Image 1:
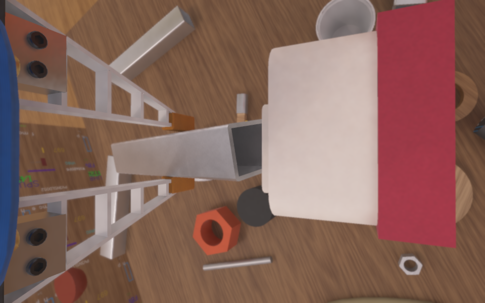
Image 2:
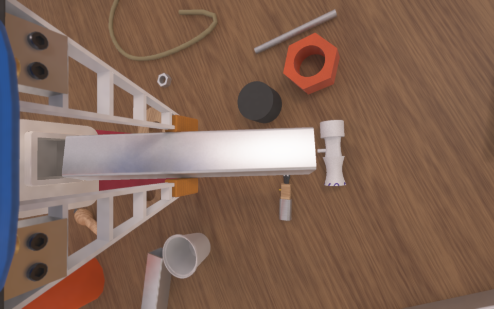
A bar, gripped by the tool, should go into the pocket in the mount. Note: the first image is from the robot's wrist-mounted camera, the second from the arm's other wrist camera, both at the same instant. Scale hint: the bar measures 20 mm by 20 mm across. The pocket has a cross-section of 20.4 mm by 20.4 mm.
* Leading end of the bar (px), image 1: [251, 148]
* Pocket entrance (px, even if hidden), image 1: [275, 149]
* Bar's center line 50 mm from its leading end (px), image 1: [180, 152]
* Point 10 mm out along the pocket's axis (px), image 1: [247, 149]
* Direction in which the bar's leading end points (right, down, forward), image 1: [0.69, -0.04, -0.72]
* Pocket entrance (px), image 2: [59, 158]
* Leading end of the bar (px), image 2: [77, 159]
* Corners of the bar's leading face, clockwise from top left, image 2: [65, 135], [91, 144], [88, 180], [61, 176]
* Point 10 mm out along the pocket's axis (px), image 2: [72, 158]
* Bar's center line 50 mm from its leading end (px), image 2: [175, 156]
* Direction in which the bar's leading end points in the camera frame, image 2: [-1.00, 0.03, 0.05]
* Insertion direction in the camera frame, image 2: [-0.91, 0.00, 0.41]
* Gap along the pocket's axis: 9.7 mm
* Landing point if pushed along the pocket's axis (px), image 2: [65, 159]
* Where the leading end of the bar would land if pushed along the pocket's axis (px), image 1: [277, 148]
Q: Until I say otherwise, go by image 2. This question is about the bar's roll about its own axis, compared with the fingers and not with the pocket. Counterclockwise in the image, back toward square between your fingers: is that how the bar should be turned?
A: Yes
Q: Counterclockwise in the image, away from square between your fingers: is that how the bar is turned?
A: No
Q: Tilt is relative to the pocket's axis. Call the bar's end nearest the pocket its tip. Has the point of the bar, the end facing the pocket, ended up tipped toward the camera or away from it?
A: Toward the camera
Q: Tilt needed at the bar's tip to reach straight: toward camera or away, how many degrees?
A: Away, 22°
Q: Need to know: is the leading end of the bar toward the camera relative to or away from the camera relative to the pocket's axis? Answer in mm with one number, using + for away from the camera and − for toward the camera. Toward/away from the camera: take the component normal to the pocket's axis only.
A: 3.0
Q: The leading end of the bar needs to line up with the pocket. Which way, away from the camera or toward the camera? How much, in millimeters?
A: Toward, 3.0 mm
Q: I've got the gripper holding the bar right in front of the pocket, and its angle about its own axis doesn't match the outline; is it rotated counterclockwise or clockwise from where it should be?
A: It's rotated 10° clockwise from where it should be.
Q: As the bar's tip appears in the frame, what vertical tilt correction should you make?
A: Tip tilted up
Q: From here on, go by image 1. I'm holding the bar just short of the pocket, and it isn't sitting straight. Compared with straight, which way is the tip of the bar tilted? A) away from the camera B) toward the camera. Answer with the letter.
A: B
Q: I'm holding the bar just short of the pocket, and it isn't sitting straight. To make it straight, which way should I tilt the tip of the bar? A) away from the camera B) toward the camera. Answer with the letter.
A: A
